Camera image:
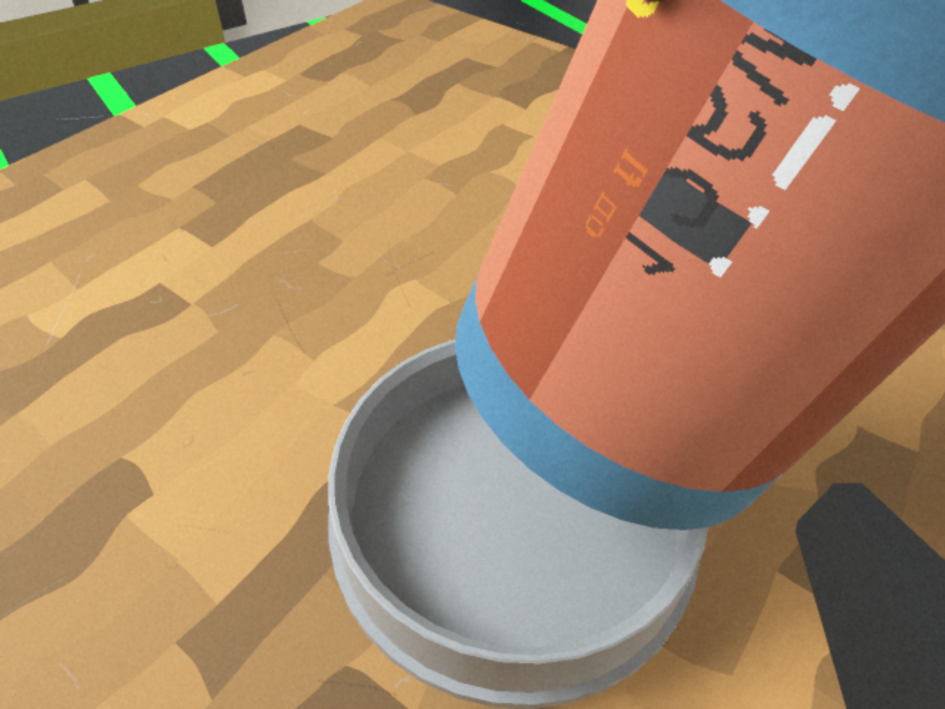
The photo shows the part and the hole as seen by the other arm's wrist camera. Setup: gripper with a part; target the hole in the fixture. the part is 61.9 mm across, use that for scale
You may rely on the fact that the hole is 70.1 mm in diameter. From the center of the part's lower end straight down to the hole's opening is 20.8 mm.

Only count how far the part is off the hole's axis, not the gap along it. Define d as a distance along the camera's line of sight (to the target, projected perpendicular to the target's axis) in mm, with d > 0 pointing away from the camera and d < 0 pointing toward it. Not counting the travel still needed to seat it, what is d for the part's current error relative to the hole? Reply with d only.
7.8
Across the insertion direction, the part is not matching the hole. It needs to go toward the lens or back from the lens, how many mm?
Toward the lens, 7.8 mm.
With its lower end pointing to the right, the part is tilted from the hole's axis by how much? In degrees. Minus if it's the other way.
-17
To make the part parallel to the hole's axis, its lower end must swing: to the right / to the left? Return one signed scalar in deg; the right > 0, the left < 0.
17
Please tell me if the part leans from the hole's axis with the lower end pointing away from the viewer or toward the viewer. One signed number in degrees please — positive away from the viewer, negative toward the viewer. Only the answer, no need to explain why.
-9
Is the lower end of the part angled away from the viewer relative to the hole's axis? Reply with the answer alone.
No
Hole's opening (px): (518, 467)
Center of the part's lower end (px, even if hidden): (610, 387)
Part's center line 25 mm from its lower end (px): (680, 286)
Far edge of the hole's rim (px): (546, 345)
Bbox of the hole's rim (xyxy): [345, 342, 692, 641]
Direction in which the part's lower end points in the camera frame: [-0.33, 0.68, 0.65]
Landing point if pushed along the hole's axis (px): (593, 451)
